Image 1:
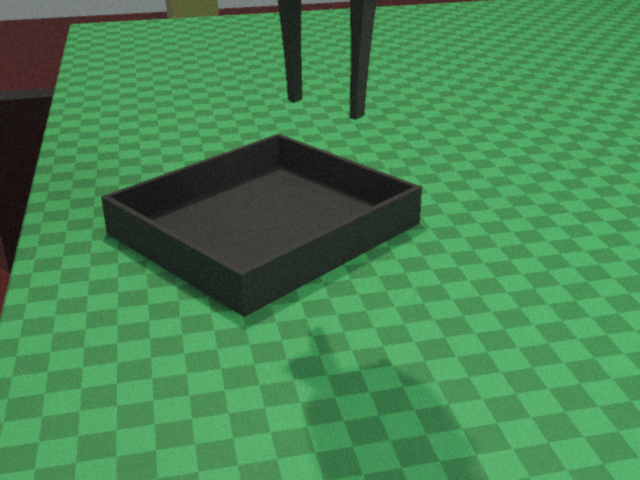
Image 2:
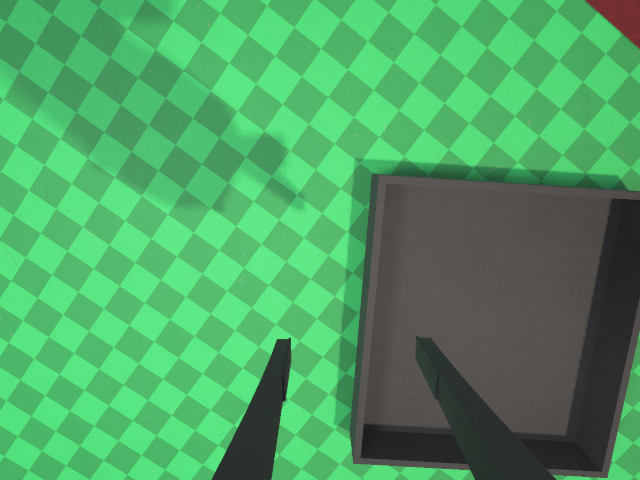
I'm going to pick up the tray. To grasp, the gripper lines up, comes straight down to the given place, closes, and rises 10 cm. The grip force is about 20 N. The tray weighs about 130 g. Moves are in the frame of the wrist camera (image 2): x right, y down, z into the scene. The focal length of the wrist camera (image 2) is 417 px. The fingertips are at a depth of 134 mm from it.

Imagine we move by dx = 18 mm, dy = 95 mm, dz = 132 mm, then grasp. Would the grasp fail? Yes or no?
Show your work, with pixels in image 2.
Open fingertips: [333, 443] and [396, 442]
Their height above the table: 8 mm
Way in: a finger hits the tray at [402, 466].
Answer: Yes
